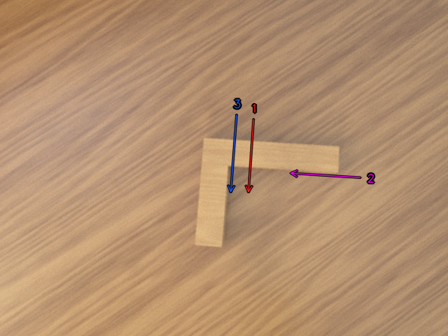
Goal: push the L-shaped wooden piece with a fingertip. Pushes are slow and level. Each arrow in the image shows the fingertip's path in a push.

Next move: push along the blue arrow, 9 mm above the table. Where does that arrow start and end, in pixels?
From (236, 114) to (230, 191)

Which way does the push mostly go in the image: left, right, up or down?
down

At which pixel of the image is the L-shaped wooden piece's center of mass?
(249, 173)

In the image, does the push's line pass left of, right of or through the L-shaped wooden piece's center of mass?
Left of it

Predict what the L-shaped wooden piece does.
It slides, and turns counterclockwise by about 30° (seen from above).
